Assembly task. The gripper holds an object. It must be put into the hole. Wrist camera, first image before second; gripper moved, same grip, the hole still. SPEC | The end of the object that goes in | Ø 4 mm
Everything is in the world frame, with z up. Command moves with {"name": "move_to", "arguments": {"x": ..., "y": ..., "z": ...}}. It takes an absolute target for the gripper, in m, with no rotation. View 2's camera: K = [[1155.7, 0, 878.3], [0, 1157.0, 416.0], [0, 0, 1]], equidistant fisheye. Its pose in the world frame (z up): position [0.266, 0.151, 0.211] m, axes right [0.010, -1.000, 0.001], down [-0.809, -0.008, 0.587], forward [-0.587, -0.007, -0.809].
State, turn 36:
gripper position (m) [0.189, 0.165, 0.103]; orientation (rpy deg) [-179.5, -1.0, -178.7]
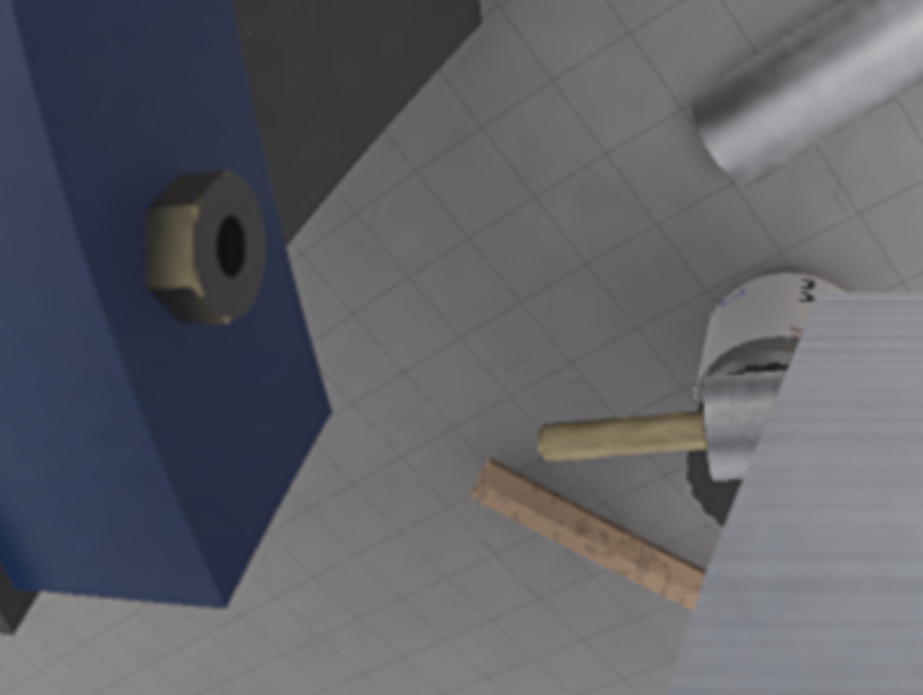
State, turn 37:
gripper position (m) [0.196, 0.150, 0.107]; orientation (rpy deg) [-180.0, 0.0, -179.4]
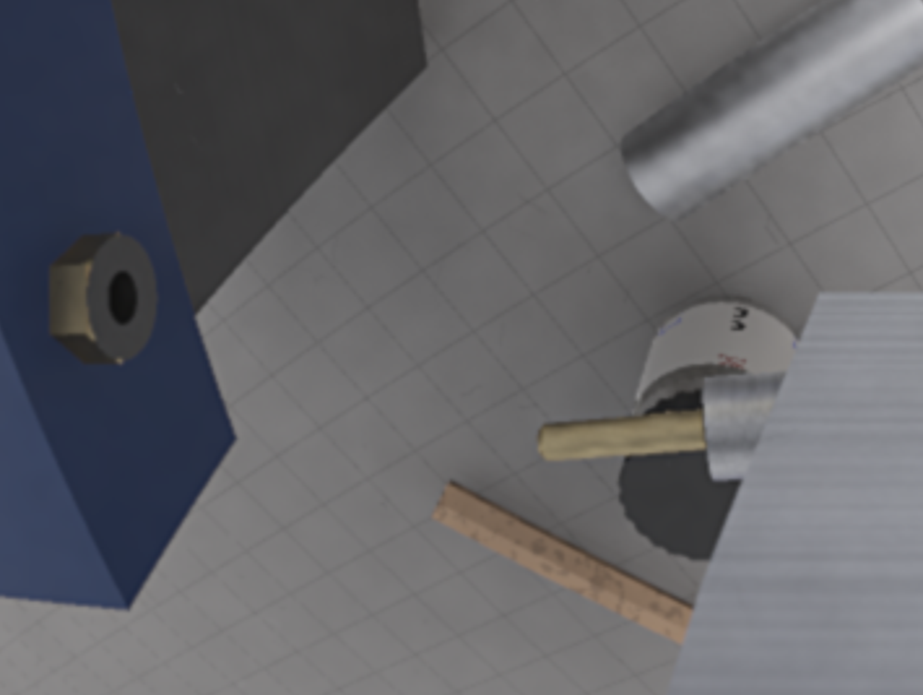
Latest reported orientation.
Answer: [-180.0, 0.0, -179.4]
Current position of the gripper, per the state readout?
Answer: [0.196, 0.150, 0.107]
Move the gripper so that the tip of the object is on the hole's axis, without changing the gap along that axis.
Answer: {"name": "move_to", "arguments": {"x": 0.228, "y": 0.150, "z": 0.130}}
